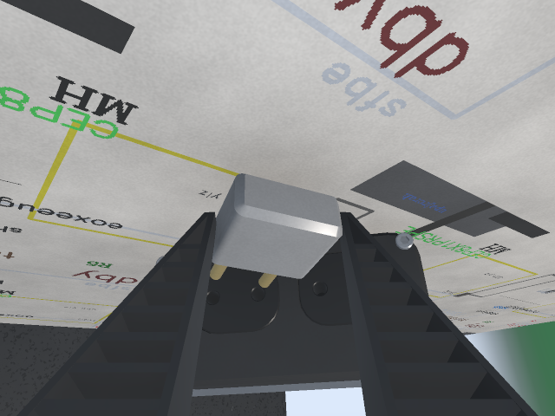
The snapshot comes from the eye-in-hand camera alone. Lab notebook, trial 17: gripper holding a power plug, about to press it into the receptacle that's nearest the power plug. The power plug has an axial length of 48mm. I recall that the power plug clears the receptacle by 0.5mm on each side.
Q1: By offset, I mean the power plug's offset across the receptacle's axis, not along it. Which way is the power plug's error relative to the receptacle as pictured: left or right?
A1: Right
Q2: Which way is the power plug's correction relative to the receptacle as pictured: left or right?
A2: Left
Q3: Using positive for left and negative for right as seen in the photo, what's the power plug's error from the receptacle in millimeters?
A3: -6 mm
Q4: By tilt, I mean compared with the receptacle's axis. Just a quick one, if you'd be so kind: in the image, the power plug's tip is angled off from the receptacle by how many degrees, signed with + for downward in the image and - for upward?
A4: +13.4°
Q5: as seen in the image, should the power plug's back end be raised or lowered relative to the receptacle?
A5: it should be lowered.
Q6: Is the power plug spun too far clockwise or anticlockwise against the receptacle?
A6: clockwise
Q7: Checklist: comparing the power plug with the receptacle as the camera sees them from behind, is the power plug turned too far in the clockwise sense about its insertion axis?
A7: Yes
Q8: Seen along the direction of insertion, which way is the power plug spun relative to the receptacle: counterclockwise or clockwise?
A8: It's spun clockwise.
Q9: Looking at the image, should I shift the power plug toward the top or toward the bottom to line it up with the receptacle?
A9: Shift it toward the bottom of the image.
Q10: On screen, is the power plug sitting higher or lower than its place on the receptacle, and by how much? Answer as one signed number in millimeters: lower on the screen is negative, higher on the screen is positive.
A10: +2 mm
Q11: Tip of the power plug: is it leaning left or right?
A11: Left.
